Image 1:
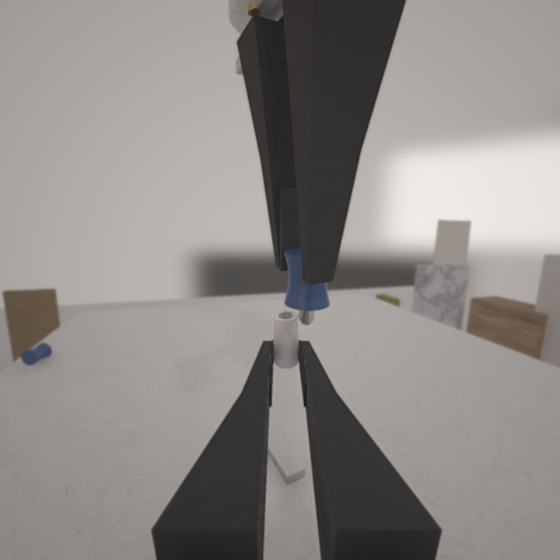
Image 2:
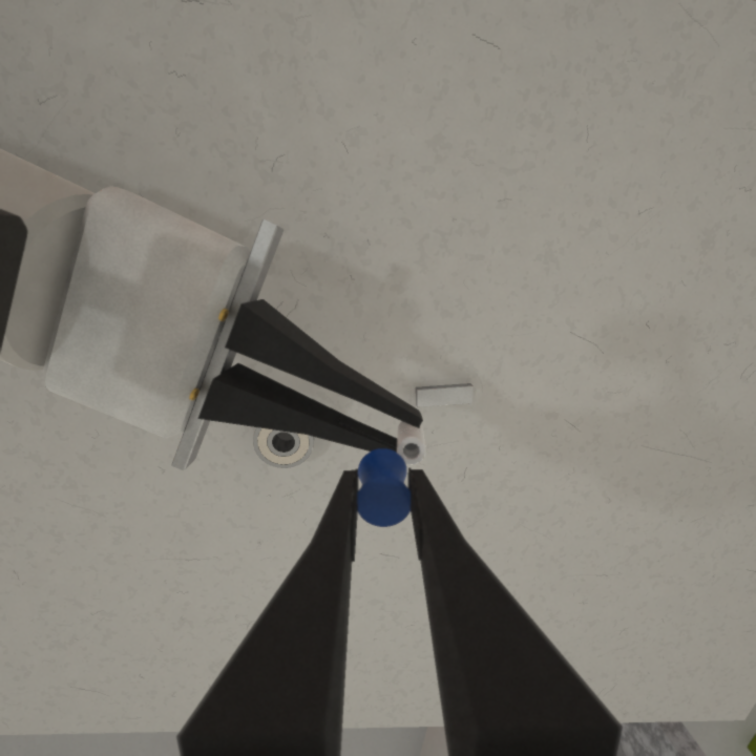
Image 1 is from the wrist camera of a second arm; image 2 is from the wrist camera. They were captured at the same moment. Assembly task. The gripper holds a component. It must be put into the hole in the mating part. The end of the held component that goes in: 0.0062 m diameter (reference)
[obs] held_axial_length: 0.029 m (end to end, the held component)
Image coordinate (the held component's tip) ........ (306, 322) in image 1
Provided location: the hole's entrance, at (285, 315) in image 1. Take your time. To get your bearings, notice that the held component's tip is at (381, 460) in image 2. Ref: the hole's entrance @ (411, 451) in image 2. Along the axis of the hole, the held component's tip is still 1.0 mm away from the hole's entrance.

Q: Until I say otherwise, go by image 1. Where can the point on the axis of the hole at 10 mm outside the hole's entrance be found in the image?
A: (285, 293)
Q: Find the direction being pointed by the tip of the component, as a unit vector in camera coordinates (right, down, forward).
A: [0.00, 0.96, 0.27]
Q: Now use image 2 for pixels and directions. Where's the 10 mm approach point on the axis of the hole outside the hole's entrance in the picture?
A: (412, 461)
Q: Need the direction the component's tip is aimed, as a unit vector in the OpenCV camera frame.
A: [-0.01, -0.26, 0.96]
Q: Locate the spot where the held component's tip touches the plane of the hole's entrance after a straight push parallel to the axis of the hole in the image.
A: (382, 459)
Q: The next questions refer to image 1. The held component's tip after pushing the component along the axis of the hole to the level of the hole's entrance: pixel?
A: (306, 325)
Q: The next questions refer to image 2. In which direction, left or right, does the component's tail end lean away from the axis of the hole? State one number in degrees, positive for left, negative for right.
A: -4
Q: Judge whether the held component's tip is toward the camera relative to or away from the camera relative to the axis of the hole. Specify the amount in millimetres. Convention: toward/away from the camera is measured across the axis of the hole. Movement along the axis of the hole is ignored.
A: Away, 3.9 mm
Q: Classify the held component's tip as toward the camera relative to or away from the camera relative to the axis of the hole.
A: Away
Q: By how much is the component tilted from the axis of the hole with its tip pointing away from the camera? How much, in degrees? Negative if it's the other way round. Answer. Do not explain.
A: -3
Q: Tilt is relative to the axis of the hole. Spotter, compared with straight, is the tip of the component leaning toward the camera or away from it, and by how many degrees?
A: Toward the camera, 3°
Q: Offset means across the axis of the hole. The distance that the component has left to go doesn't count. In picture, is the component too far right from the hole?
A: No
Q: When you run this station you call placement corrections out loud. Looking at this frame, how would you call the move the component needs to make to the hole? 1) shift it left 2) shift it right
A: 2
